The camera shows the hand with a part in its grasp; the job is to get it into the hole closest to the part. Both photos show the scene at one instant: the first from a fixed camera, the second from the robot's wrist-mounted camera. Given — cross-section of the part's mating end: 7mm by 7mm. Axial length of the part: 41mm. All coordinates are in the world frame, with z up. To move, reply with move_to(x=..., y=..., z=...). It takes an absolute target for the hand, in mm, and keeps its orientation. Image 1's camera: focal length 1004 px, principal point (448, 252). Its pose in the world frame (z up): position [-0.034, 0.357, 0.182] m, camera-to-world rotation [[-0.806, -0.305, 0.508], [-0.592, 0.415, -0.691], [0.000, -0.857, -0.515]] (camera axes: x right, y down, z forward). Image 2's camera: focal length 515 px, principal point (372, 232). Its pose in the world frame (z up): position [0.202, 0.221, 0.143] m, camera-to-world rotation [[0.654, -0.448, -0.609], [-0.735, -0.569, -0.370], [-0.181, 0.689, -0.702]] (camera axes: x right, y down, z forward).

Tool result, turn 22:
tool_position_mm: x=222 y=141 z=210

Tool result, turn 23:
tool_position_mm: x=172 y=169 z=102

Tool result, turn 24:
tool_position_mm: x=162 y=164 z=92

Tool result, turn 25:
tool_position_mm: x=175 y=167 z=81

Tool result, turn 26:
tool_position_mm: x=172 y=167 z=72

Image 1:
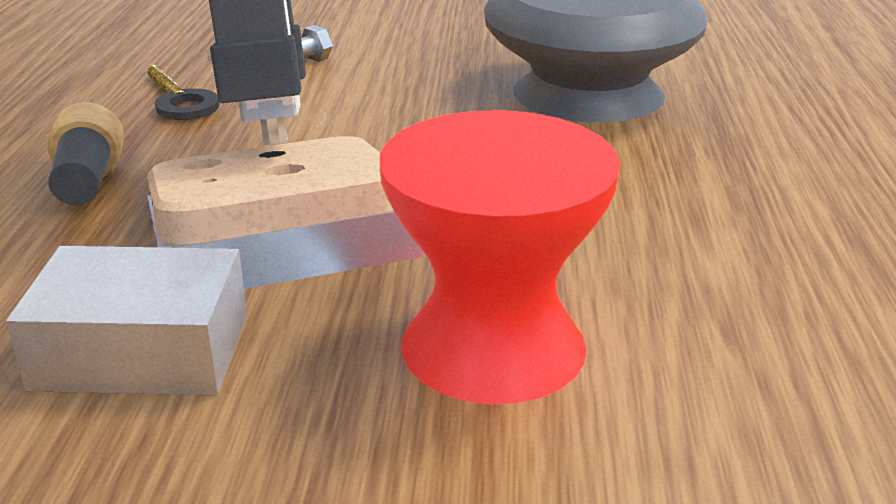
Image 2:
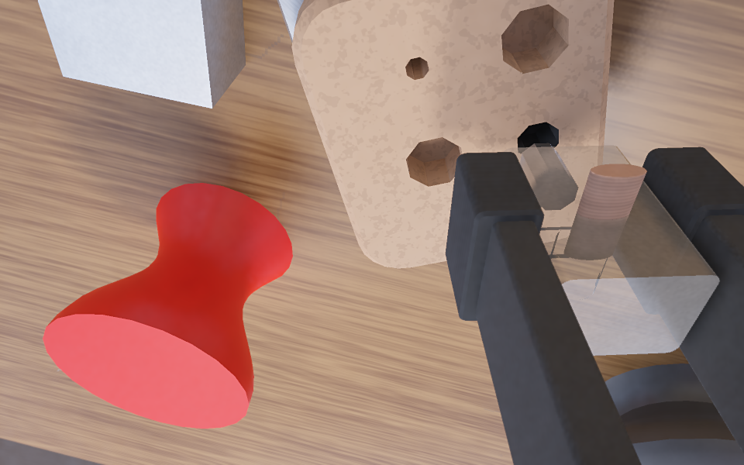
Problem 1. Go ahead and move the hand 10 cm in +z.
move_to(x=172, y=167, z=172)

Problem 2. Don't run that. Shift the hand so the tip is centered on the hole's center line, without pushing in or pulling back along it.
move_to(x=174, y=168, z=72)
